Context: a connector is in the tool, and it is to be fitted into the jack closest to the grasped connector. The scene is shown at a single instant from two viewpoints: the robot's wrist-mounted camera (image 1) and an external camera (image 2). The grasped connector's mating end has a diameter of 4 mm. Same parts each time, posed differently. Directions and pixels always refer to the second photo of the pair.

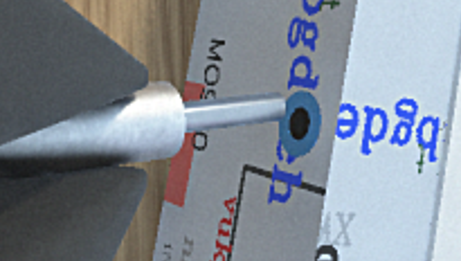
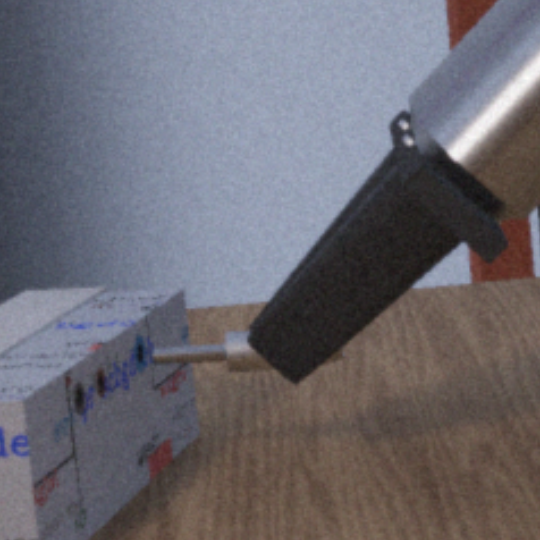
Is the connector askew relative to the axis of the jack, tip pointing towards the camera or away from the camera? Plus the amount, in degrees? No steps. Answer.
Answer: towards, 12 degrees
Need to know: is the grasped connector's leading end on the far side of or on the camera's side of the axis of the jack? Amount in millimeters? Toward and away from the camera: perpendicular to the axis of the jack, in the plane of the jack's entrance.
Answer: camera's side, 1.8 mm
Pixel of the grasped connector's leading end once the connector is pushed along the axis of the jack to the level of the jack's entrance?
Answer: [137, 357]
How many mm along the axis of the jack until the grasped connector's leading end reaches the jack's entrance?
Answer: 3.4 mm

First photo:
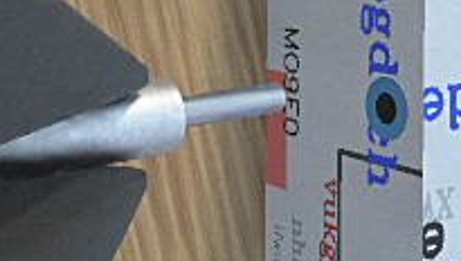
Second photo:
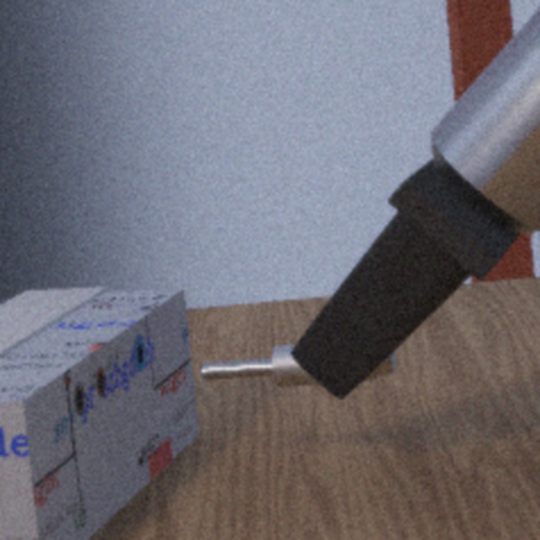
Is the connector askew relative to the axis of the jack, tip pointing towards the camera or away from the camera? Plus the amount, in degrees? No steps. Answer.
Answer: towards, 2 degrees
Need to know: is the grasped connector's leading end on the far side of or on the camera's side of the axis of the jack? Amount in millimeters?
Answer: camera's side, 1.5 mm
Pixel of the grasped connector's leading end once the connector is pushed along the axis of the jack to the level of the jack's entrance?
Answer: [138, 373]
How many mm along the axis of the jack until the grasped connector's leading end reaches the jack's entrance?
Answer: 15.5 mm

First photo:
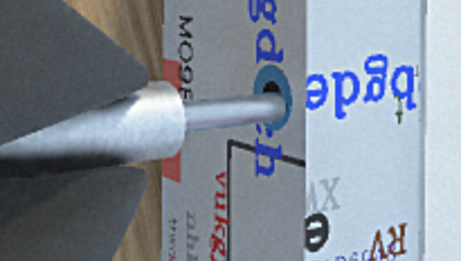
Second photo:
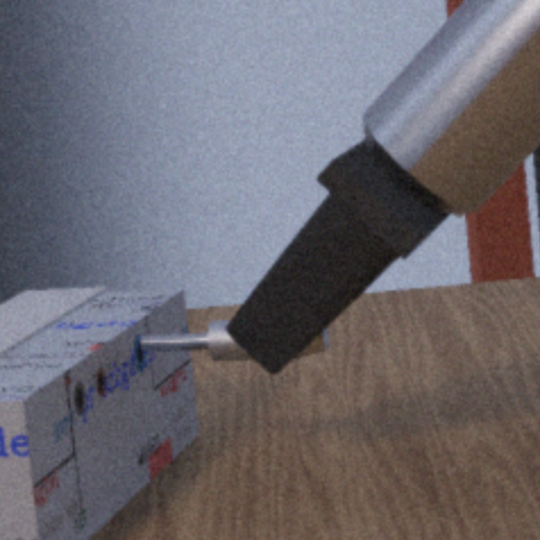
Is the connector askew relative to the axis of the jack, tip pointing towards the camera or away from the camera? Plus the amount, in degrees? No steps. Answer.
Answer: 0 degrees
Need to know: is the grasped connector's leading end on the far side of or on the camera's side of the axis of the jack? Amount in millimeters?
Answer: far side, 0.4 mm
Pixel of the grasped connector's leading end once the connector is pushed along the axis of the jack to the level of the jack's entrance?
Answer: [140, 343]
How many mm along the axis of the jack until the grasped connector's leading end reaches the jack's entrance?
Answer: 0.1 mm
